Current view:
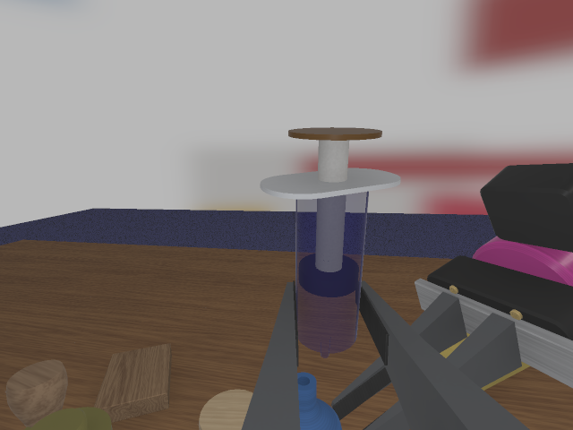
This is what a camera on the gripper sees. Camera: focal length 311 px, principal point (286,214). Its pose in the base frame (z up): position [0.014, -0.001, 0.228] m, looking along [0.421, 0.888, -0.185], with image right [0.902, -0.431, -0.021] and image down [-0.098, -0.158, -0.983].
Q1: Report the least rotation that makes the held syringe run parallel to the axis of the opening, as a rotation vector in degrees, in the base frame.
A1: [-8, 3, 0]

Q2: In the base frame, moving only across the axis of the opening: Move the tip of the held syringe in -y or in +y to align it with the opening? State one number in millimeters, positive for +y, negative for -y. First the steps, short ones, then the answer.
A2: Move right ≈ -8.5 mm, along [0.86, -0.51, 0.00]
Move away from the camera ≈ -1.2 mm, along [0.51, 0.86, 0.00]
y: -8.5 × -0.51 + -1.2 × 0.86 = 3.3 mm
So: +3.3

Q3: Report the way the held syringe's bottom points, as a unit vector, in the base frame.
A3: [0.05, 0.14, -0.99]

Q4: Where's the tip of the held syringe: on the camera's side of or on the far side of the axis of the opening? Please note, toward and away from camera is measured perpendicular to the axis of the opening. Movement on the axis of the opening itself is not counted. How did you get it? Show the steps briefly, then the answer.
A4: Bottom at (324,355), opening at (303,381)
Gap along the axis ≈ 11.0 mm
Pushed straight in, it lands at (324,379)
Its miss has a component of 2.0 px away from the camera
Scale that way ≈ 1.76 px/mm
Offset = 2.0 / 1.76 = 1.1 mm
So: far side

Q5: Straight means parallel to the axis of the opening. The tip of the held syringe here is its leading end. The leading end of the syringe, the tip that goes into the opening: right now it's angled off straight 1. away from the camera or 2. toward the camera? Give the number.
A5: 1

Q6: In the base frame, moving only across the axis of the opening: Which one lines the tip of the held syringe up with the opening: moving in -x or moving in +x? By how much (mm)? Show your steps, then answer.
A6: Move right ≈ -8.5 mm, along [0.86, -0.51, 0.00]
Move away from the camera ≈ -1.2 mm, along [0.51, 0.86, 0.00]
x: -8.5 × 0.86 + -1.2 × 0.51 = -7.9 mm
So: -x, 7.9 mm

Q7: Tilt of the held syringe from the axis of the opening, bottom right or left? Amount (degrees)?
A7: left, 2 degrees

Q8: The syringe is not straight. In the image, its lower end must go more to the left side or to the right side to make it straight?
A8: right

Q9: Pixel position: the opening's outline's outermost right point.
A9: (309,381)

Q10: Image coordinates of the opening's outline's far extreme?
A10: (303,376)

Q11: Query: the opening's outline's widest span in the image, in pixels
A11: 13 px

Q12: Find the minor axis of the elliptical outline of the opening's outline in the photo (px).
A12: 9 px

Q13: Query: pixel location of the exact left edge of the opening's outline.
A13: (297,380)

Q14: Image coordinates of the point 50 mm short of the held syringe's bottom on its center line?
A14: (329,239)

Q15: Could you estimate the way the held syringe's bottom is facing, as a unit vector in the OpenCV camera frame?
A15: [0.01, 0.94, 0.33]

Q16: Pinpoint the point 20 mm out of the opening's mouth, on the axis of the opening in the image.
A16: (302,335)

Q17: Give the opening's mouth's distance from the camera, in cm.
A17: 14.2 cm

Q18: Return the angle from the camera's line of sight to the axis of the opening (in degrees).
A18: 51 degrees

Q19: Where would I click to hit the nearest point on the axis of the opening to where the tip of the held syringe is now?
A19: (303,356)

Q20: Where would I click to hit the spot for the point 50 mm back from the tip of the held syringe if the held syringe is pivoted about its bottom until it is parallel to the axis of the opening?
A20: (324,232)
